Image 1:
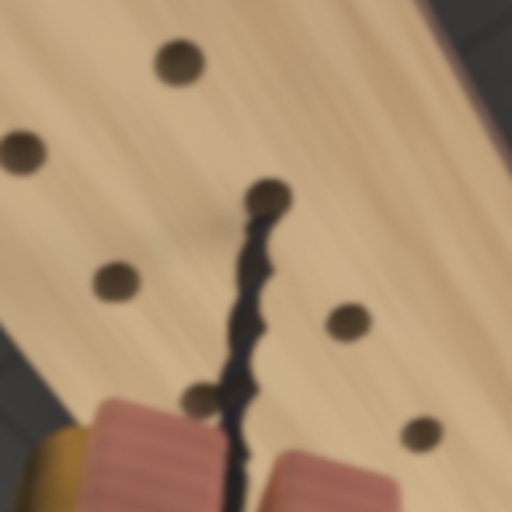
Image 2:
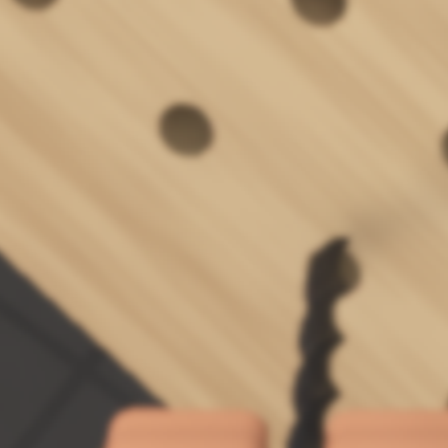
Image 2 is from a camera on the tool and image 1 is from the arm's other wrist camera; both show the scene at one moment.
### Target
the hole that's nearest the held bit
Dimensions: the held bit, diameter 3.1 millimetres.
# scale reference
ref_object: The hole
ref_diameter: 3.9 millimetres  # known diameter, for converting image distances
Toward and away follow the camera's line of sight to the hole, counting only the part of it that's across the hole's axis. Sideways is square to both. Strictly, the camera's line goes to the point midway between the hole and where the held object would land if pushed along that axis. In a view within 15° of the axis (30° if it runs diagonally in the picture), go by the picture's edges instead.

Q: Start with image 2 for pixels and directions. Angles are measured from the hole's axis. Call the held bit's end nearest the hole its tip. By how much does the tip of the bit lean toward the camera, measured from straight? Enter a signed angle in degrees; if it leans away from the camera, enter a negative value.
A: -8°

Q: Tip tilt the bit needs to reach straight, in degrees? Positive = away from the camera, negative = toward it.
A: -8°

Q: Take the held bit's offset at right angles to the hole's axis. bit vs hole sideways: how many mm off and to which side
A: 0.9 mm, left

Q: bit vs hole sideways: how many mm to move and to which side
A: 0.9 mm, right

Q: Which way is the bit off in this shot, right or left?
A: It's off to the left.

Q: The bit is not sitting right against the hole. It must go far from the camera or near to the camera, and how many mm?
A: Far from the camera, by 1.6 mm.

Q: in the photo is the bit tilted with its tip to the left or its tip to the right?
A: left

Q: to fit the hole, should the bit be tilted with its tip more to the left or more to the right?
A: right
